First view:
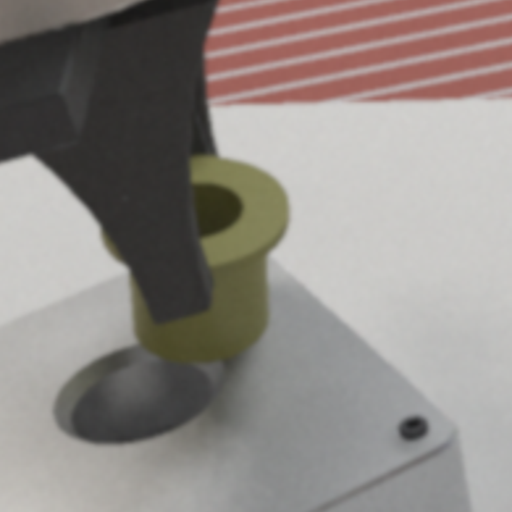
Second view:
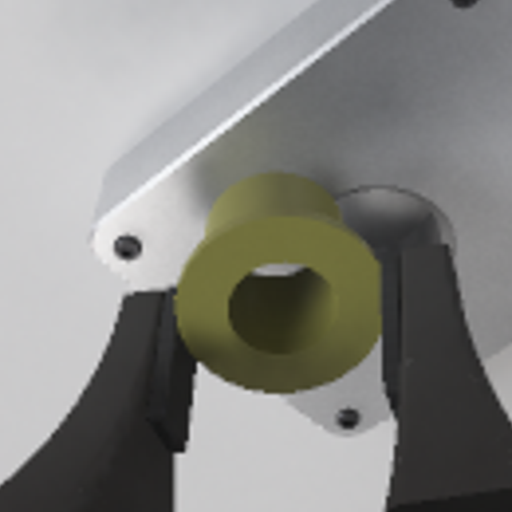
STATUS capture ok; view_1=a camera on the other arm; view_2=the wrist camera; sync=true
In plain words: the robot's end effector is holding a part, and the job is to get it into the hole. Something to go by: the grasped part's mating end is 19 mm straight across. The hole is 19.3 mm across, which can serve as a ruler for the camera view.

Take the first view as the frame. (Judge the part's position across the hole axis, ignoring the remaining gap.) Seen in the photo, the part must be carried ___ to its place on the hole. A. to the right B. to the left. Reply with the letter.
B
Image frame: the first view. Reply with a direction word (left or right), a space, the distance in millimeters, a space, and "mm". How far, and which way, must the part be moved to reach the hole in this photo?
left 10.3 mm
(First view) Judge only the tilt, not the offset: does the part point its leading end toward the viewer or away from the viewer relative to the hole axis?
away
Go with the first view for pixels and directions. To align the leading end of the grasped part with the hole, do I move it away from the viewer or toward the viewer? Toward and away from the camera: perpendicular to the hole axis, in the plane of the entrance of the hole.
toward
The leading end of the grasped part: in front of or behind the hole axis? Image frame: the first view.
behind
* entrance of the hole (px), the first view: [139, 391]
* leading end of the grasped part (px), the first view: [201, 319]
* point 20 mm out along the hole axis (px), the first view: [109, 266]
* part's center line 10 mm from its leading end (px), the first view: [197, 262]
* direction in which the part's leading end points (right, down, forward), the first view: [-0.03, 0.88, 0.47]
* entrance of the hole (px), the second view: [374, 253]
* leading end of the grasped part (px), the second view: [275, 234]
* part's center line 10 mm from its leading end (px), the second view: [278, 272]
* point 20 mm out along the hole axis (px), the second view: [385, 352]
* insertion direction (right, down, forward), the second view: [-0.04, -0.45, 0.89]
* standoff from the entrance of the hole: 1.8 mm
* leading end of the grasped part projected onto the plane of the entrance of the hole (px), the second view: [275, 226]
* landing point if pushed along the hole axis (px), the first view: [203, 330]
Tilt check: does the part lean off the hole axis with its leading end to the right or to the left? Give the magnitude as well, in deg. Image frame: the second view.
4° left
